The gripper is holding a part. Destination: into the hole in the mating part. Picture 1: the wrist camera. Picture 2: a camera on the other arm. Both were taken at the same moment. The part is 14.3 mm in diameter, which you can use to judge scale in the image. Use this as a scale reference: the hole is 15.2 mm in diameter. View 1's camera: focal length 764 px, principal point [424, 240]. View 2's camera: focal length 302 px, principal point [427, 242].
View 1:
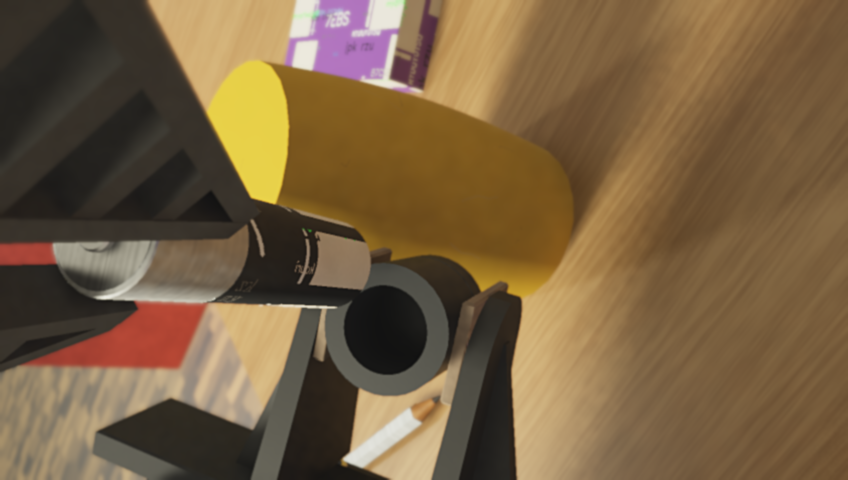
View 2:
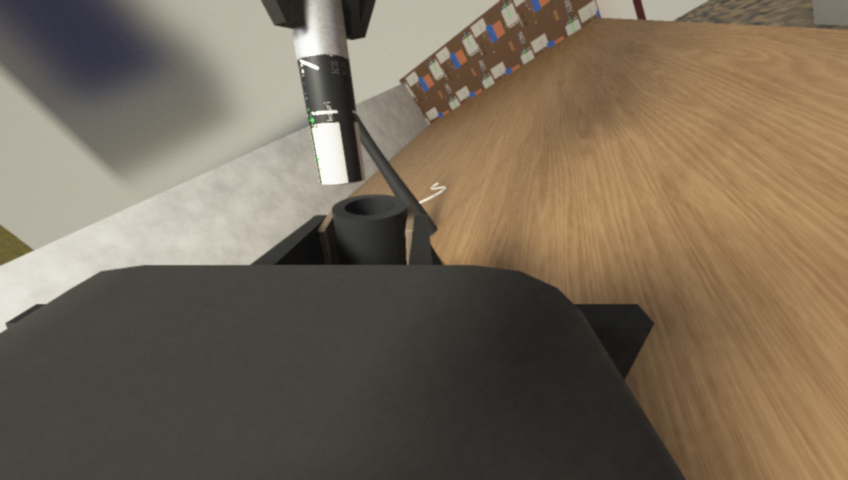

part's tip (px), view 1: [332, 264]
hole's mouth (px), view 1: [384, 330]
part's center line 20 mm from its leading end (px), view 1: [264, 253]
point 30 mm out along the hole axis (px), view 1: [296, 365]
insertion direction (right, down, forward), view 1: [0.34, -0.04, 0.94]
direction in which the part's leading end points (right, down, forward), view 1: [0.36, 0.10, 0.93]
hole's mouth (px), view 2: [370, 205]
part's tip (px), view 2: [343, 181]
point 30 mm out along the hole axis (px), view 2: [359, 96]
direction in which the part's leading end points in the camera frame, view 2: [0.07, 0.94, 0.33]
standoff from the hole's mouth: 5.0 mm
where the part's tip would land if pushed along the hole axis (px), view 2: [345, 196]
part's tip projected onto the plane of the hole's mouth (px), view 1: [345, 262]
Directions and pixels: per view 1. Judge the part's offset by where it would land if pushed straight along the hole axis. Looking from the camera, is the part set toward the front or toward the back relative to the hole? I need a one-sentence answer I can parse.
It is set toward the back.
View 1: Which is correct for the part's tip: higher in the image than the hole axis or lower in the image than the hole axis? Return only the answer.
higher
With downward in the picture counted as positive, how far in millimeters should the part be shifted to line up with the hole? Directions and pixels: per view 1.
+12.8 mm
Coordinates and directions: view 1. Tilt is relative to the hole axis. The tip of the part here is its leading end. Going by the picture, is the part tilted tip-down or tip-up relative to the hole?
tip-down
